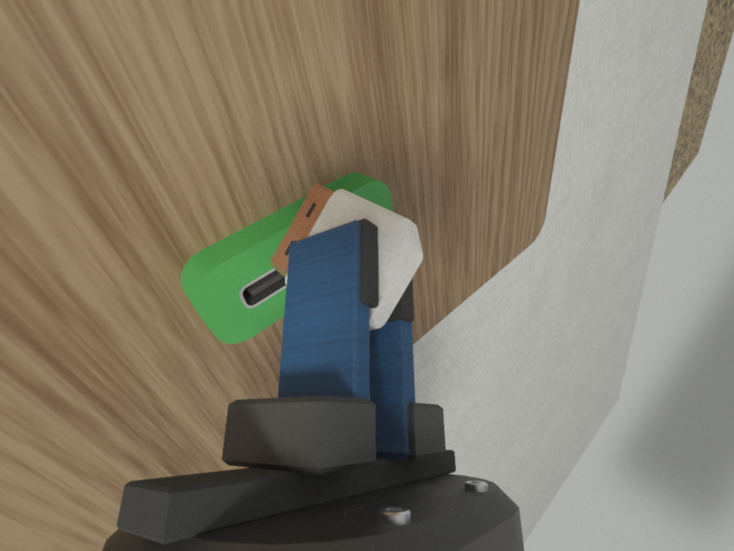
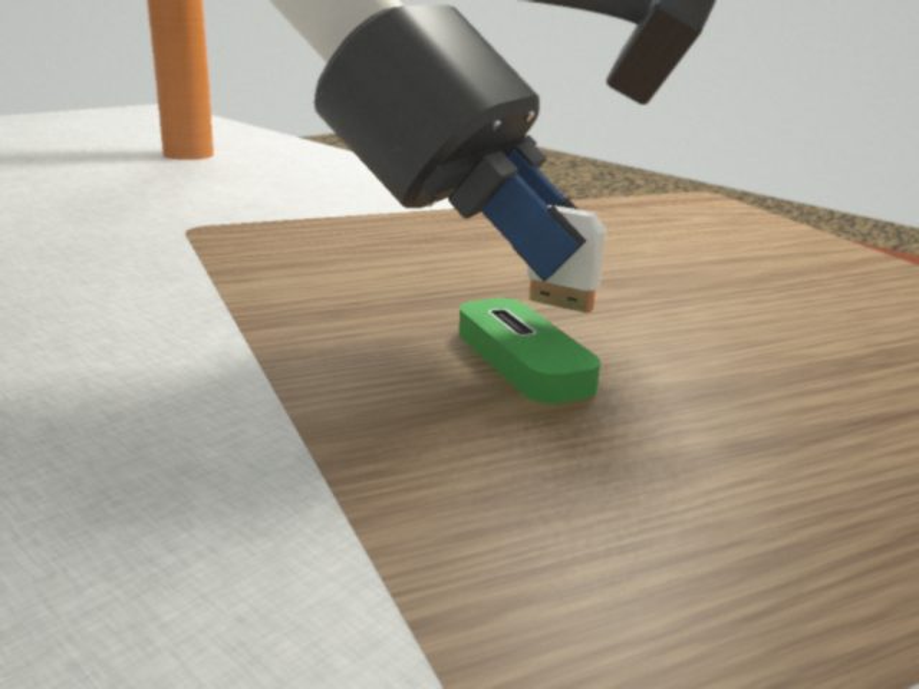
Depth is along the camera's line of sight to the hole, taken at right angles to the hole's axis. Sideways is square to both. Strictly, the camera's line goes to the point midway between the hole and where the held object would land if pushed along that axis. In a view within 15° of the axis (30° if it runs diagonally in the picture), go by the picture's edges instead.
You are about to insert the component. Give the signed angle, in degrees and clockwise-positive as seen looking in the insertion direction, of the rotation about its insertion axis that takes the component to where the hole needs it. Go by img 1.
+38°

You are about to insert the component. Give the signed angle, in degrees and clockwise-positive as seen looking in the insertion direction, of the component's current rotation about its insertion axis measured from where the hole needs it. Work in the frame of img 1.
-38°

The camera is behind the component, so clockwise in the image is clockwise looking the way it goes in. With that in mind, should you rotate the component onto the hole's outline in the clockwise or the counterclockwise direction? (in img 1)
Rotate it in the clockwise direction.

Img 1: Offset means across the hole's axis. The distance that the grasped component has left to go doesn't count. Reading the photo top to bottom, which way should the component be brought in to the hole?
Toward the bottom

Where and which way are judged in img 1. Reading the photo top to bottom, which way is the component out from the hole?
Toward the top

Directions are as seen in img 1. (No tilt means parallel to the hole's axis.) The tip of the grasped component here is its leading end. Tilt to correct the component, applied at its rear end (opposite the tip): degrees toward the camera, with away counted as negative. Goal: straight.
2°

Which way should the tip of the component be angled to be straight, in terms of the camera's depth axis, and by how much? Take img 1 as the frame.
Away from the camera, 2°

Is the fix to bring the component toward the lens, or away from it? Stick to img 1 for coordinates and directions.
Away from the lens, 13.0 mm.

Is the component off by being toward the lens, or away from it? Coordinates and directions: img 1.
Toward the lens, 13.0 mm.

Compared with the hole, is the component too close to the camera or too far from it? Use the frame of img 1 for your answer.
Too close
